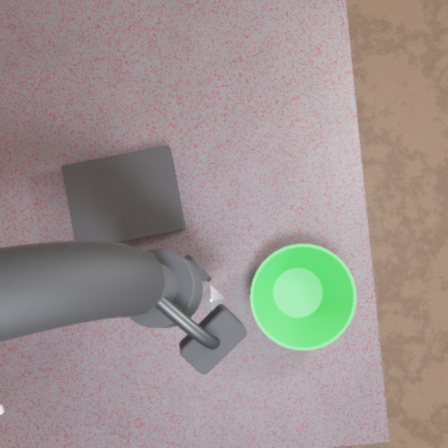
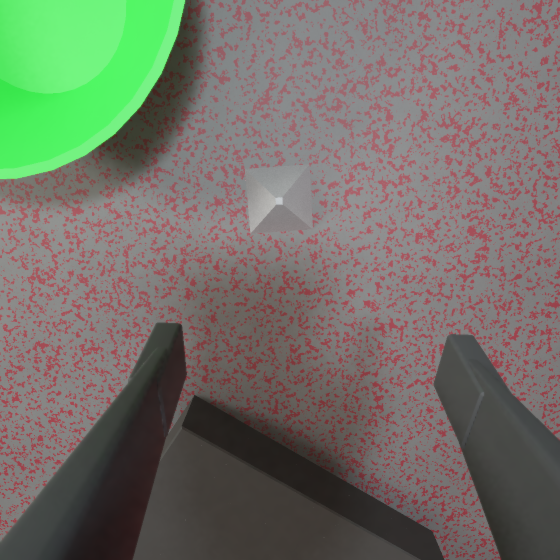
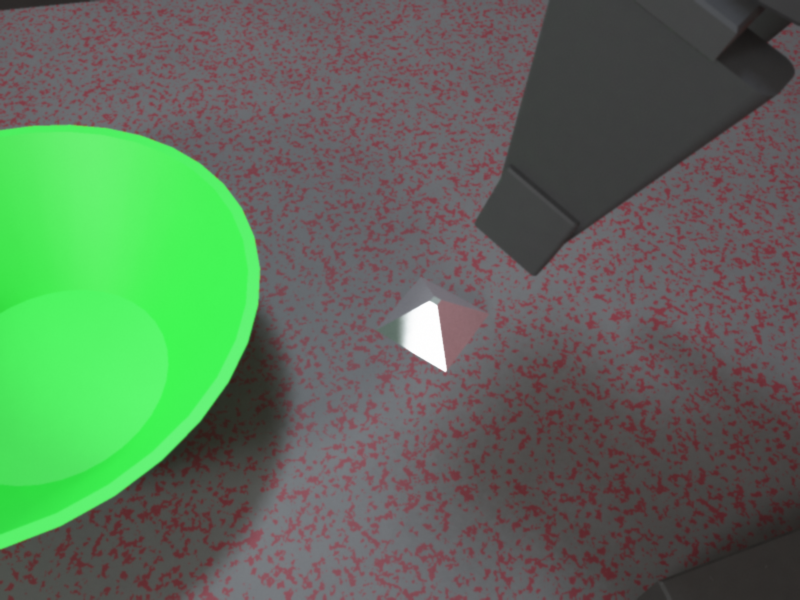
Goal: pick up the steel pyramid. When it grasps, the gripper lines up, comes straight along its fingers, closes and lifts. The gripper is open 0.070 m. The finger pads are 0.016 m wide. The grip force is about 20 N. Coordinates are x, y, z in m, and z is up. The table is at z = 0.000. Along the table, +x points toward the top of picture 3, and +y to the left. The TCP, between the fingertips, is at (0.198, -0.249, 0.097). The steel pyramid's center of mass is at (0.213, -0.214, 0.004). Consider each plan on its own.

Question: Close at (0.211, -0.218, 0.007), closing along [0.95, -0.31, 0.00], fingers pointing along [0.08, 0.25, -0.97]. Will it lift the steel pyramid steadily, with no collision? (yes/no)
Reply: no

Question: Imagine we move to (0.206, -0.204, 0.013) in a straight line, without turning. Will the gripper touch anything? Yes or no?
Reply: No

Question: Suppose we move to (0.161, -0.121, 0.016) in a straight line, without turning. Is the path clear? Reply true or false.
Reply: false

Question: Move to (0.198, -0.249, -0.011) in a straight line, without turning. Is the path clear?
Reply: No.
